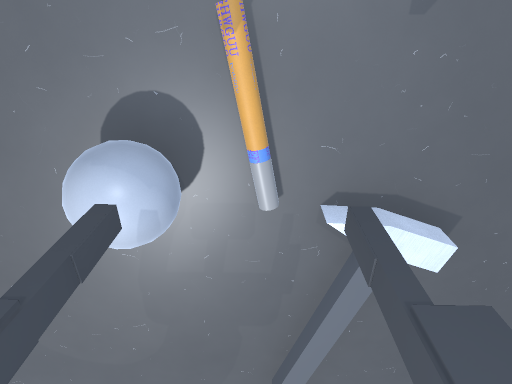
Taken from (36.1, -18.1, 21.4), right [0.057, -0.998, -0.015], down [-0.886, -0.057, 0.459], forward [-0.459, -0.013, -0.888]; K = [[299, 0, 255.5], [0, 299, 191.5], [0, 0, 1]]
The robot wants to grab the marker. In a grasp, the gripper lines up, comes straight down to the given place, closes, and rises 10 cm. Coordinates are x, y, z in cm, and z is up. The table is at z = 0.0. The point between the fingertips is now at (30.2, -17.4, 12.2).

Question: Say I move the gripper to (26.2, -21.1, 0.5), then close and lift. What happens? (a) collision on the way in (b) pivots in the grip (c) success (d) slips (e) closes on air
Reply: c

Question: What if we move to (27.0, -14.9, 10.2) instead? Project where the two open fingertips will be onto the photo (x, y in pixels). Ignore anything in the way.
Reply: (93, 247) and (268, 248)

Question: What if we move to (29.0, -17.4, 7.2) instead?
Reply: (161, 185) and (318, 186)

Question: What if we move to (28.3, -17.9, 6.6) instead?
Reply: (174, 192) and (322, 193)

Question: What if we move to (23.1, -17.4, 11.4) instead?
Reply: (147, 327) and (314, 330)
